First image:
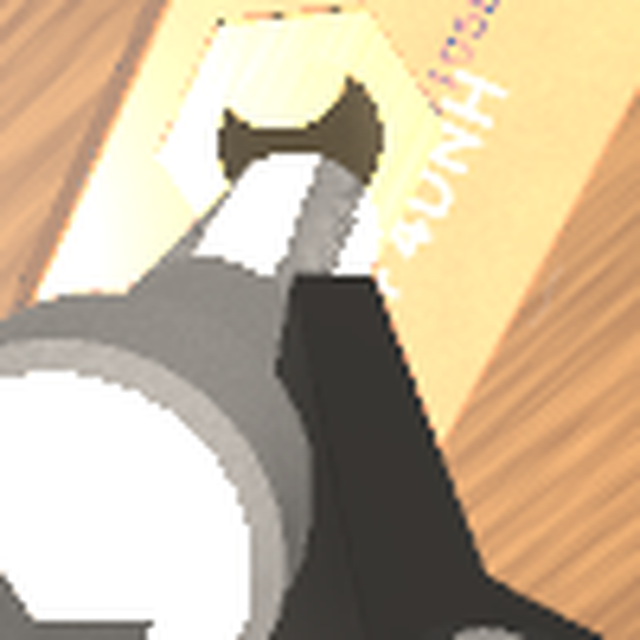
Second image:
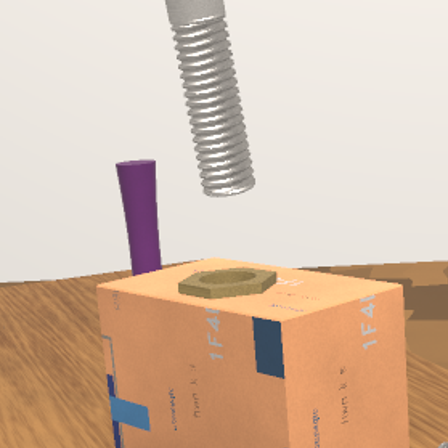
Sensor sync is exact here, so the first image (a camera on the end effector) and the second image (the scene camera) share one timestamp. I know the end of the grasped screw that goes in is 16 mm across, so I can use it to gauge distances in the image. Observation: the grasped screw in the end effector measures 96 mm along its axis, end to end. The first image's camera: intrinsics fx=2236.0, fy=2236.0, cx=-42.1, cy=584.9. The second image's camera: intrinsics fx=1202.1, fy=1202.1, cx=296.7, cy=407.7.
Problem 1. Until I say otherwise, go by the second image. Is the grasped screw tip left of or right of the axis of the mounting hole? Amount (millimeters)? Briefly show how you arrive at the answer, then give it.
Tip at [229, 188], mounting hole at [227, 277]
Gap along the axis ≈ 26.5 mm
Pushed straight in, it lands at [237, 278]
Its miss has a component of 9.4 px right
Scale that way ≈ 3.37 px/mm
Offset = 9.4 / 3.37 = 2.8 mm
Answer: right, 2.8 mm

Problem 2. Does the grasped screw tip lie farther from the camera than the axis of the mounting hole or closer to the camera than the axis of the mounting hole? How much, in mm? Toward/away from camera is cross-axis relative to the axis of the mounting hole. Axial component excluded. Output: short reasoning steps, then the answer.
Tip at [229, 188], mounting hole at [227, 277]
Gap along the axis ≈ 26.5 mm
Pushed straight in, it lands at [237, 278]
Its miss has a component of 1.9 px closer to the camera
Scale that way ≈ 0.69 px/mm
Offset = 1.9 / 0.69 = 2.8 mm
Answer: closer, 2.8 mm

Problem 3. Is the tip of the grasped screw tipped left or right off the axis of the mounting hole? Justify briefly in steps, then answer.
Tip at [229, 188]
50 mm back along its center line: [196, 10]
If it were straight, that would be at [214, 6]
The difference has a component of 18.3 px left
At about 3.67 px/mm, that's 18.3 / 3.67 = 5.0 mm
Its back end leans asin(5.0 / 50) = 6° that way, so its tip points right
Answer: right

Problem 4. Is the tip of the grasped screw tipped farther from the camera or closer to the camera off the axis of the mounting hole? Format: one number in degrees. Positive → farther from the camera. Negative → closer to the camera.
9
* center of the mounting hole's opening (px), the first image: [300, 142]
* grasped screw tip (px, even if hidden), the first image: [296, 233]
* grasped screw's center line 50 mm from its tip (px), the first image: [203, 362]
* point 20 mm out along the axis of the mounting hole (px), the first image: [309, 180]
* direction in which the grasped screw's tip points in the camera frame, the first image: [0.28, -0.33, 0.90]
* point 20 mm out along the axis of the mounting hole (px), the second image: [221, 210]
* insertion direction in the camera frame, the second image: [0.07, 0.95, 0.31]
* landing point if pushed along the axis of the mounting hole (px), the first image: [286, 178]

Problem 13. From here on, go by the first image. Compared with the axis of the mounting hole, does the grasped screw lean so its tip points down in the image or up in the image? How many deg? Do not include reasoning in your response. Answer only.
down, 1°
